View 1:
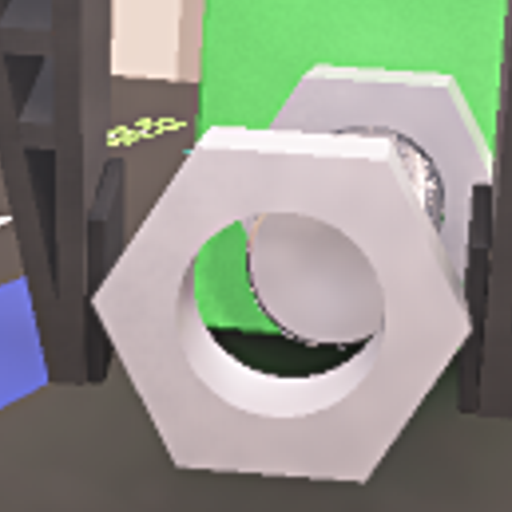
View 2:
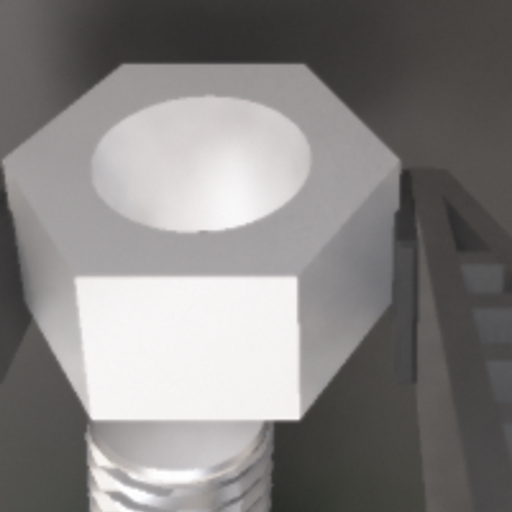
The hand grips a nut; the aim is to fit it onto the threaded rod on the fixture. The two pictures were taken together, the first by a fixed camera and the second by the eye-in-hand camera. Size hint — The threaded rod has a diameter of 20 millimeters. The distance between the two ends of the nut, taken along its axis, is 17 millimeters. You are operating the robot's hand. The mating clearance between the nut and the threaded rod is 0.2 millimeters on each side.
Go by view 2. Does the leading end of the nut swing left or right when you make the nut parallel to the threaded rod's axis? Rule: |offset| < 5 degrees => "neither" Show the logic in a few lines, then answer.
Leading end at (209,297)
10 mm back along its center line: (204,218)
If it were straight, that would be at (210,218)
The difference has a component of 5.7 px left
At about 10.53 px/mm, that's 5.7 / 10.53 = 0.5 mm
Its rear end leans asin(0.5 / 10) = 3° that way, so its leading end points right
Answer: neither
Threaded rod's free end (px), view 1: (331,263)
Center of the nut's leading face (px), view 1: (291,283)
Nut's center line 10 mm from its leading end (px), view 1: (285,301)
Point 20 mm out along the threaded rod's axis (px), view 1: (312,297)
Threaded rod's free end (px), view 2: (180,402)
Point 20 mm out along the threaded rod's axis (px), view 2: (180,254)
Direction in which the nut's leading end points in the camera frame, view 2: [0.00, 0.87, 0.50]
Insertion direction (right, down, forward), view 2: [-0.05, 0.87, 0.49]
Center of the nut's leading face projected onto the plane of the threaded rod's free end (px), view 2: (207,405)
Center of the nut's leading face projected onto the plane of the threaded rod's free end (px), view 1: (306,259)
